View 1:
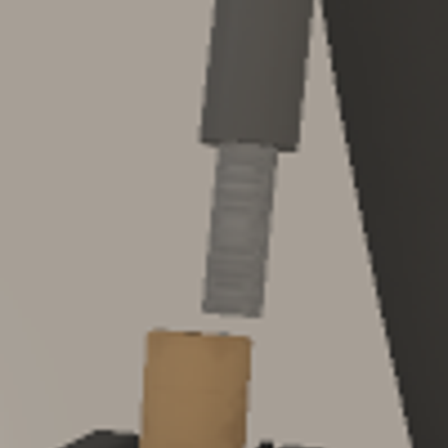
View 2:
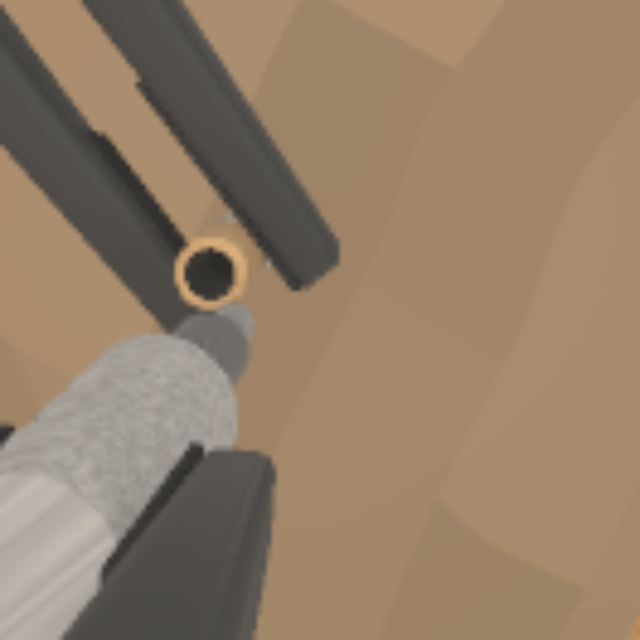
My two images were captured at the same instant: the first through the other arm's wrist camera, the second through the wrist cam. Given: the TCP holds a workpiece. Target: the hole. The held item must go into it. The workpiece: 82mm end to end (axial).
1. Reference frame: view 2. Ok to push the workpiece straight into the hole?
Not yet. Move the workpiece 2.8 mm left and 5.5 mm toward the top of the picture. Then guide it straight in.
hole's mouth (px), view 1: [199, 333]
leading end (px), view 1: [231, 315]
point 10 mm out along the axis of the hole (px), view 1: [209, 208]
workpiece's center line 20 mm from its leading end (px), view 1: [255, 79]
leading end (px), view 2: [233, 324]
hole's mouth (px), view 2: [210, 274]
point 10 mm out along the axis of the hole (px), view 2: [193, 288]
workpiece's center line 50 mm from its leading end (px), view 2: [133, 442]
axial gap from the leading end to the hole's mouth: 1.6 mm
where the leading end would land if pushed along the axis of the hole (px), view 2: [235, 321]
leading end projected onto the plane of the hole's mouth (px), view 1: [230, 334]

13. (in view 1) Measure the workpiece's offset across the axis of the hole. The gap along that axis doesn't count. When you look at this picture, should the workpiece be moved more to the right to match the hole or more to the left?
left

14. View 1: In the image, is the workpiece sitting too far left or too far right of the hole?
Right
